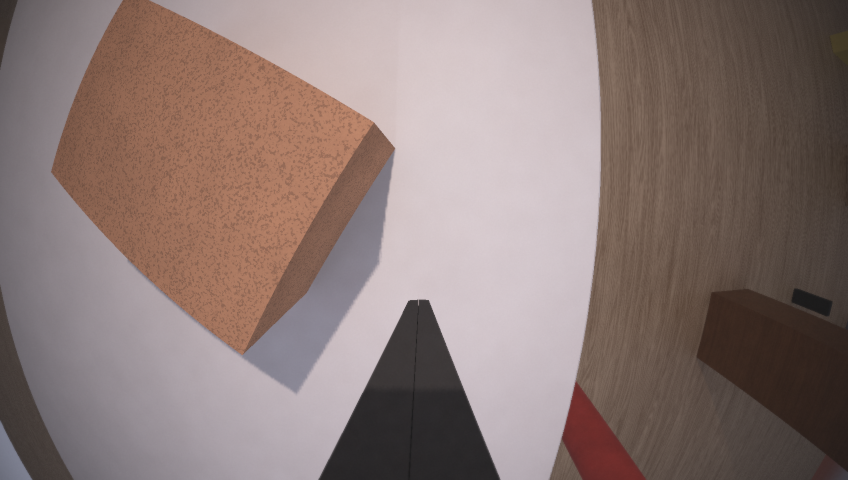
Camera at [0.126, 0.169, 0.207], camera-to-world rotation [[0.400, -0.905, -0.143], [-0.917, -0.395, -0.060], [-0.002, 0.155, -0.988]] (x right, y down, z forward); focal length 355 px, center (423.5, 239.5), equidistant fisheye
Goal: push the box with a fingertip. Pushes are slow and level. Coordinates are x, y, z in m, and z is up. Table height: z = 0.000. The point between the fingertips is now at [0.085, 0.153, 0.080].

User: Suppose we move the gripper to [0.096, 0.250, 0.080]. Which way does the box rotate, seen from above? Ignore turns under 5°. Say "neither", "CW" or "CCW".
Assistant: neither

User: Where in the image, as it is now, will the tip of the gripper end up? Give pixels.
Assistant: [210, 179]

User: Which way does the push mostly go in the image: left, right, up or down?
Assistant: left

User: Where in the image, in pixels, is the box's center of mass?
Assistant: [210, 152]

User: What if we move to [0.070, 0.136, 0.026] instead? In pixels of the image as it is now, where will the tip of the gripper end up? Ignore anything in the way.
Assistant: [439, 306]

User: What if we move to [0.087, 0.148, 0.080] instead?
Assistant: [433, 305]
